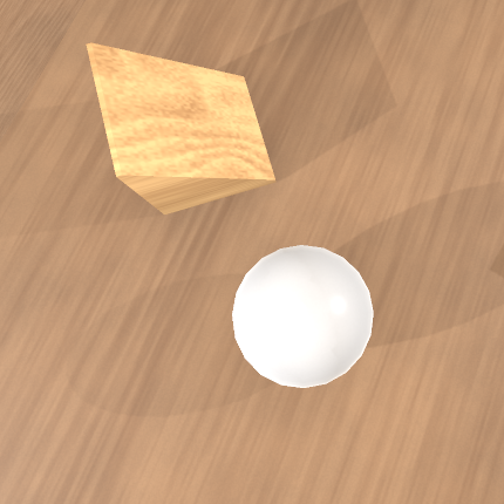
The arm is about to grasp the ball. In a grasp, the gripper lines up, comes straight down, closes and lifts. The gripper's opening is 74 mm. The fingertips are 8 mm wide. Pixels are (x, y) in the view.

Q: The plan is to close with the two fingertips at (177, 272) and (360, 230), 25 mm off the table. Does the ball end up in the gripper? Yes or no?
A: No
